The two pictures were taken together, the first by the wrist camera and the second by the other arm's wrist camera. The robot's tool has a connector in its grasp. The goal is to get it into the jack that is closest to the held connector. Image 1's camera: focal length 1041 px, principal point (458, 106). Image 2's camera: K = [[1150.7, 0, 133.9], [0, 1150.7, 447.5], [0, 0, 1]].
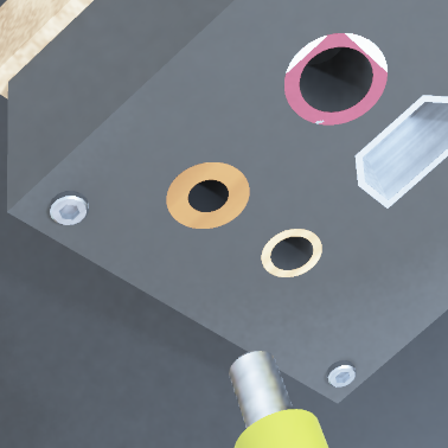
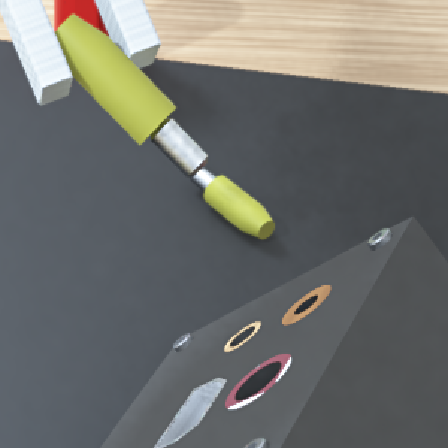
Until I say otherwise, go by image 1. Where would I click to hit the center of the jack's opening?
(208, 196)
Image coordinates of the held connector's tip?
(250, 362)
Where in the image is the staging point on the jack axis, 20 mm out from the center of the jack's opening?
(231, 287)
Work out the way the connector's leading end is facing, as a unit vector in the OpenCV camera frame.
[-0.41, -0.59, 0.70]
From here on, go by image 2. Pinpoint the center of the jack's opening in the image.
(306, 304)
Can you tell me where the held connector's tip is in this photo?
(200, 169)
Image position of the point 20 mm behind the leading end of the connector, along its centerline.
(123, 90)
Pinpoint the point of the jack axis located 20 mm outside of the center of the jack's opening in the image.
(243, 224)
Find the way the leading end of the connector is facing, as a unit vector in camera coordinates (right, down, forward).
[0.71, 0.68, 0.17]
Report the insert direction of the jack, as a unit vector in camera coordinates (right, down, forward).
[0.63, 0.72, 0.28]
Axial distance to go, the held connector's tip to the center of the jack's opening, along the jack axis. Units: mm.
33 mm
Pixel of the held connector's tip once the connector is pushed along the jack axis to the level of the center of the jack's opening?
(306, 304)
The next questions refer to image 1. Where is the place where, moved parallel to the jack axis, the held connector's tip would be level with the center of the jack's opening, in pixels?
(208, 196)
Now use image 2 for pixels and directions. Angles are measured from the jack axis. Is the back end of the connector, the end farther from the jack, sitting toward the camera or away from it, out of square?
Away from it
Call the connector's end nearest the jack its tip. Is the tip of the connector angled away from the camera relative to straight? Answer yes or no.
no
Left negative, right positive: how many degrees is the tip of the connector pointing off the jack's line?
6°
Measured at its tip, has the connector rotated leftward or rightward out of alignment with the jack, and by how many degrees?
Rightward, 6°
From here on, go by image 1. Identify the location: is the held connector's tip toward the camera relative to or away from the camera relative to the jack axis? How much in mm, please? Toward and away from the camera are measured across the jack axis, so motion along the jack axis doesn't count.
0 mm
